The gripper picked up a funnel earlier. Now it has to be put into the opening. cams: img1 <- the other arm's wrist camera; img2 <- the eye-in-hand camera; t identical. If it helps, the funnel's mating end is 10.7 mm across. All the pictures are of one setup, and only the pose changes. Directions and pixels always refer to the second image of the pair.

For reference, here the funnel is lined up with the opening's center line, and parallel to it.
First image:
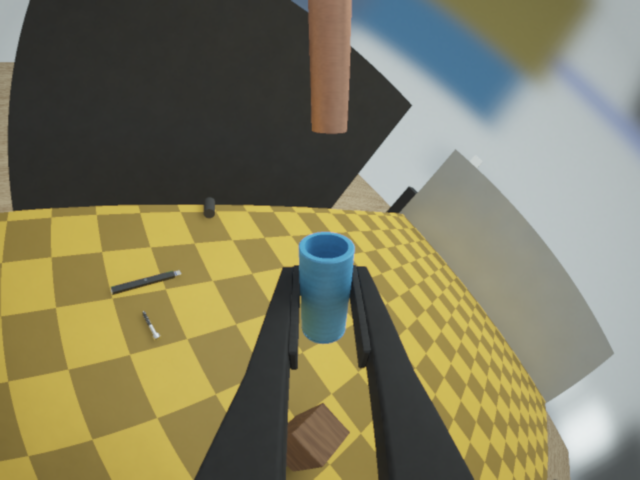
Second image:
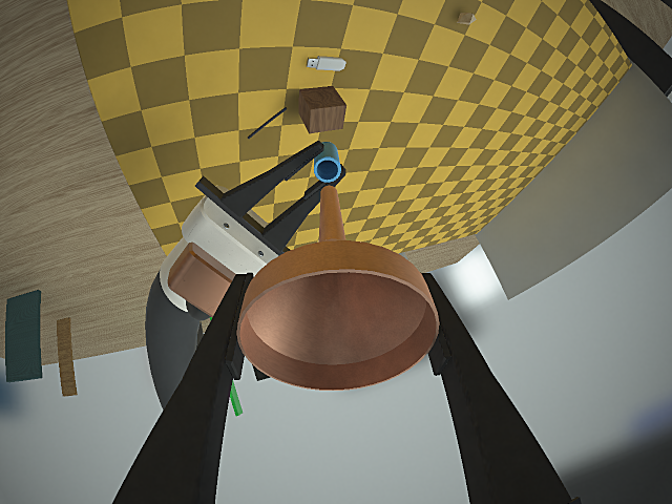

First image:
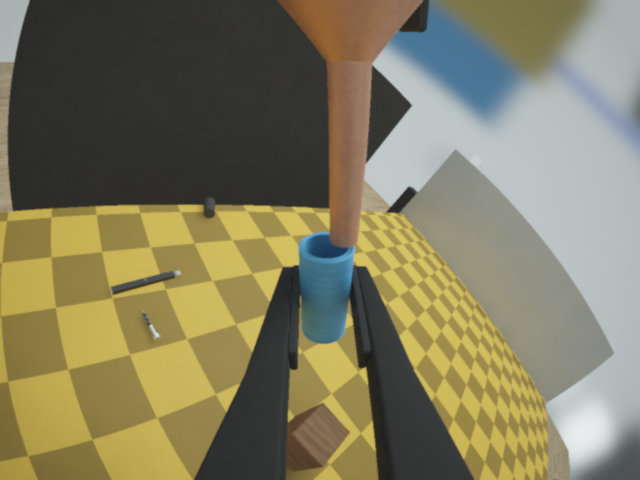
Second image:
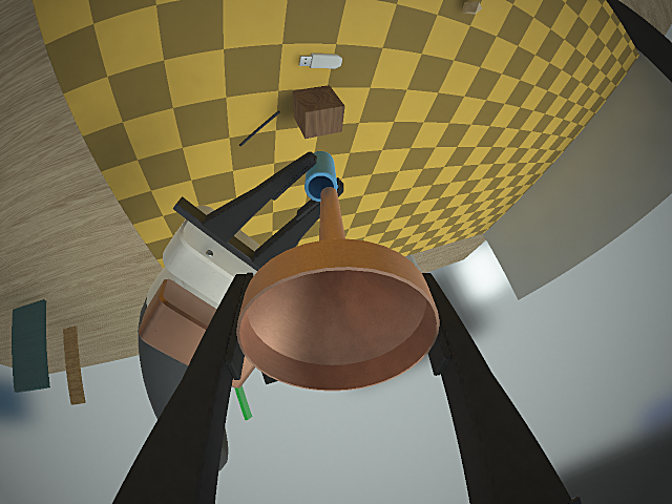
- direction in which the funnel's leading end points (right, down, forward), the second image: [-0.02, -0.62, 0.78]
